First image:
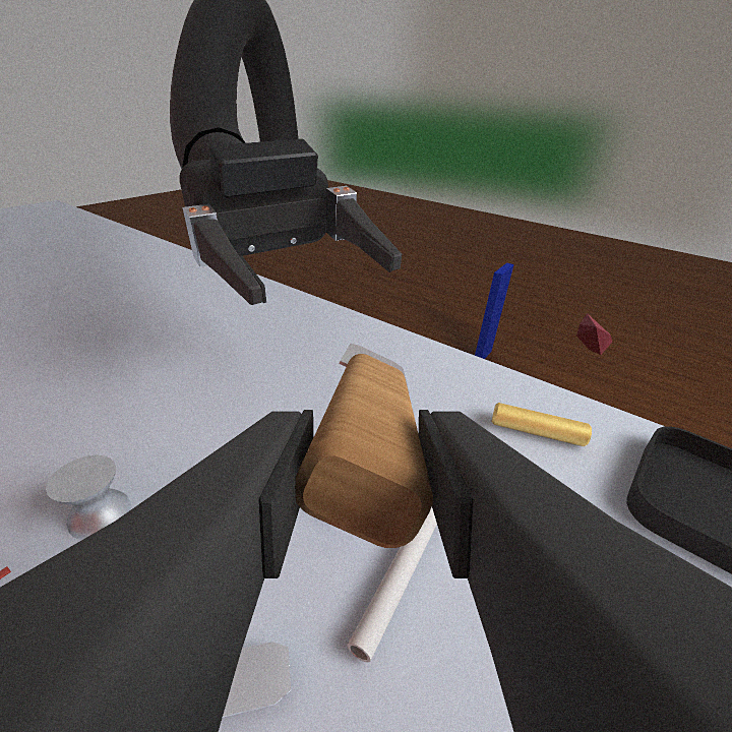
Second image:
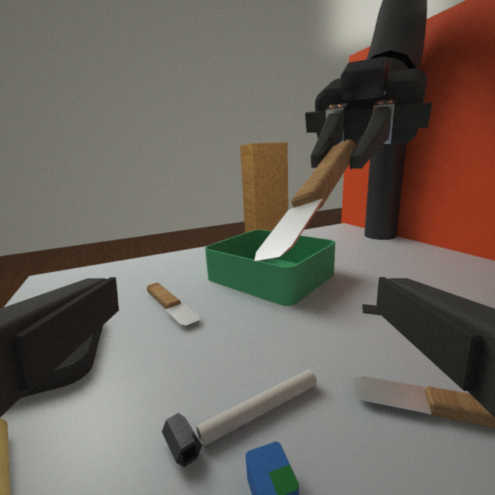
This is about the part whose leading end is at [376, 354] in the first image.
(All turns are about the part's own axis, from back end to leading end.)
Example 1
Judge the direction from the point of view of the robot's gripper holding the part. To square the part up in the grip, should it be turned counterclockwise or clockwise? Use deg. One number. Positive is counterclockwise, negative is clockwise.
+25.1

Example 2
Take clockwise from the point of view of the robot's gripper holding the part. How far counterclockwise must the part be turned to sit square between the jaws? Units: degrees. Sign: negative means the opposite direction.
+25.1

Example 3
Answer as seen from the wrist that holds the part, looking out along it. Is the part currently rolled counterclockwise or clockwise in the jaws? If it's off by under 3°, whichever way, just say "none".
clockwise

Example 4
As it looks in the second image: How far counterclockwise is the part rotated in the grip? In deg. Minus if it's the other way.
+25.1
